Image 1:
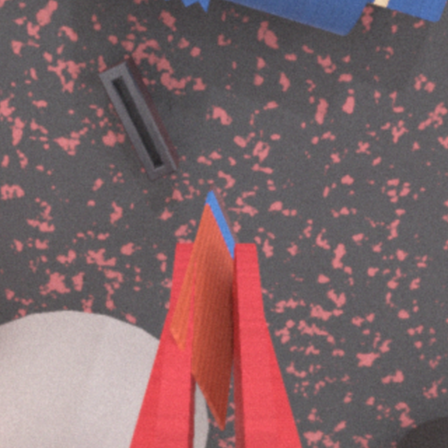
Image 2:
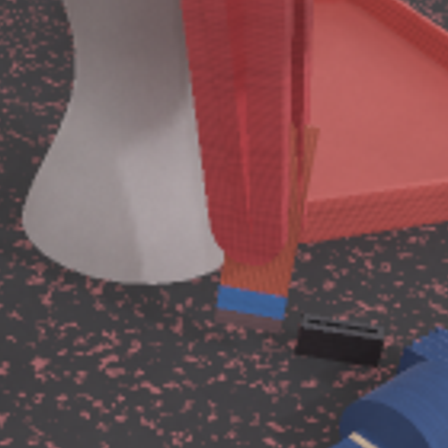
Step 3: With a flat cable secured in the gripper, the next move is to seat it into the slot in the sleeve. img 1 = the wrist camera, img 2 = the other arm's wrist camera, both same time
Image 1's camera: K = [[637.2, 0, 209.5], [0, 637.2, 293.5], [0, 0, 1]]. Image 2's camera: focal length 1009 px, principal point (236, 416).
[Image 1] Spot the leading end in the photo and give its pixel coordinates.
(228, 222)

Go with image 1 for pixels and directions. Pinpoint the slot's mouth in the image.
(138, 125)

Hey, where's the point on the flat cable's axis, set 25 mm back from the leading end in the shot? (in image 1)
(217, 282)

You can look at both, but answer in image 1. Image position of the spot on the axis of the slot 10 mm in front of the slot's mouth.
(132, 138)

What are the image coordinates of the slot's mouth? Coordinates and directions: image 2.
(343, 325)

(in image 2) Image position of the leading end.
(247, 327)

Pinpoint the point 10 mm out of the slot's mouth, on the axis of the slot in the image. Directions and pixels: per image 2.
(351, 291)

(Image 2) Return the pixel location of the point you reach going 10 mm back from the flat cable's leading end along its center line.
(253, 290)

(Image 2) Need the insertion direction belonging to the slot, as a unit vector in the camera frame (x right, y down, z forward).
[-0.13, 0.75, 0.65]

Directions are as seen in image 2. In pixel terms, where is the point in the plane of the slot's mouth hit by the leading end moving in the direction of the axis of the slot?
(247, 327)

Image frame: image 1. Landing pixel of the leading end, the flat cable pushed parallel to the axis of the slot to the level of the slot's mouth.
(228, 221)

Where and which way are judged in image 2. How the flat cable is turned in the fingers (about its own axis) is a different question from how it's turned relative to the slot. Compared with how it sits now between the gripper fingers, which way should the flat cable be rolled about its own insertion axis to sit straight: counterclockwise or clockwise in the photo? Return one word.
clockwise

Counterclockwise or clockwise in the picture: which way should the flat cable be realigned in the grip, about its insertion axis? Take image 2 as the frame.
clockwise

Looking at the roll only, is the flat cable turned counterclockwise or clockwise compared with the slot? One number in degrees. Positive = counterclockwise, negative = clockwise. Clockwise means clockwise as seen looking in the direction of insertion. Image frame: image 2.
-1.4

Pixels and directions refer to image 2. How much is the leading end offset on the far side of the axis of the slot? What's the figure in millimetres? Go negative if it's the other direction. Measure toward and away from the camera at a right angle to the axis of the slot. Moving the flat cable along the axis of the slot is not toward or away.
-9

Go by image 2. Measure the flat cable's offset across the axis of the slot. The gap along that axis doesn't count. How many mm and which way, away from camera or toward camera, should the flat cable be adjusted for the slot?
9 mm away from the camera.

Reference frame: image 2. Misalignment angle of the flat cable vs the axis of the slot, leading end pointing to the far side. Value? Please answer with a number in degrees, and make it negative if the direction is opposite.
-5.6
